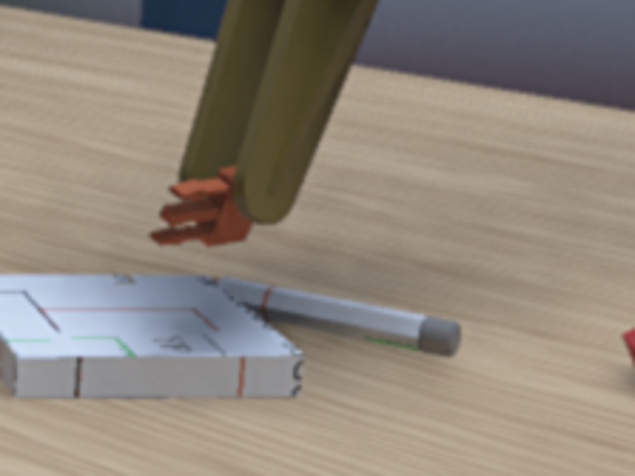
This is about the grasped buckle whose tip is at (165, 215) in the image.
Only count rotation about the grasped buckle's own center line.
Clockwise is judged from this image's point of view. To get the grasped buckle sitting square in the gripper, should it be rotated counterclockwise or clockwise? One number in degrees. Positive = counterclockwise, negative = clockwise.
+30
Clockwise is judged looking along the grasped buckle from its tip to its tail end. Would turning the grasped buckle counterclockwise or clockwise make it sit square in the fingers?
Counterclockwise
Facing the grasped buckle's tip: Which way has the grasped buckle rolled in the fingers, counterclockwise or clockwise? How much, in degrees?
30° clockwise
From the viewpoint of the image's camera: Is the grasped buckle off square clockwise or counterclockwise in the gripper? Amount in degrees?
30° clockwise
